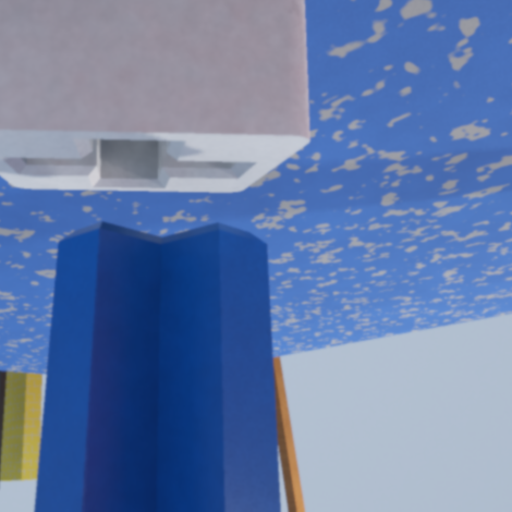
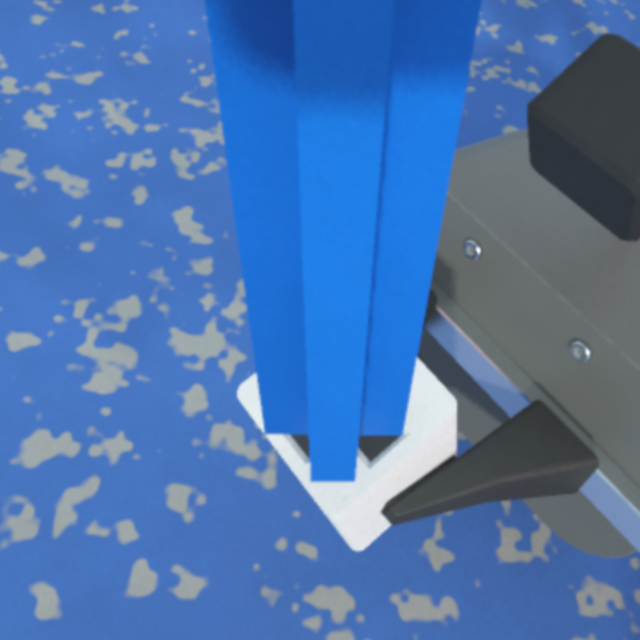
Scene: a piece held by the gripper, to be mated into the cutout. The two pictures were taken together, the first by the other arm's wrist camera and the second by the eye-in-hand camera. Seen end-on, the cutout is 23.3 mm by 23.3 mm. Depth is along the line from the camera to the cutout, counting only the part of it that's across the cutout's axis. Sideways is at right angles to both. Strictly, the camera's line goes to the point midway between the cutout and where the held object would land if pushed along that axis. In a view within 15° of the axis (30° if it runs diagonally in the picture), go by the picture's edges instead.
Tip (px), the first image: (163, 244)
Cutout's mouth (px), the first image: (129, 169)
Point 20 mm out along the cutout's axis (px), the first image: (125, 363)
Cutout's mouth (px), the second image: (345, 398)
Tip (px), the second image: (334, 417)
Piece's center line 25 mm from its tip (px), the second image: (335, 344)
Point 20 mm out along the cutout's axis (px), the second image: (330, 359)
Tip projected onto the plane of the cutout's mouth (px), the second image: (340, 430)
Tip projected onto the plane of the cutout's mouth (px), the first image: (163, 177)
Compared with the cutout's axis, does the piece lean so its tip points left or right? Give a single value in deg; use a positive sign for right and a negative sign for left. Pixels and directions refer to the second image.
-10
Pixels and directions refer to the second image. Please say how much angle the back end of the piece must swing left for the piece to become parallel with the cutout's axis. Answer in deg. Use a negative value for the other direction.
10
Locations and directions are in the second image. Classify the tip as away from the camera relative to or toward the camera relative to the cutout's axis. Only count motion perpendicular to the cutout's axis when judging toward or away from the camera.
Toward
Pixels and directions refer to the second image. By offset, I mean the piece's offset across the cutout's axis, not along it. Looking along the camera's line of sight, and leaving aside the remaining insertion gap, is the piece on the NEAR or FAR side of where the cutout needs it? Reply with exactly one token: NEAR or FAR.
NEAR
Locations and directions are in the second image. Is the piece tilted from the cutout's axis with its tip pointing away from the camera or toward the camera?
Toward
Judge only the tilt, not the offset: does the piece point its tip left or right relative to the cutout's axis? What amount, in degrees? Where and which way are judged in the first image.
1° right
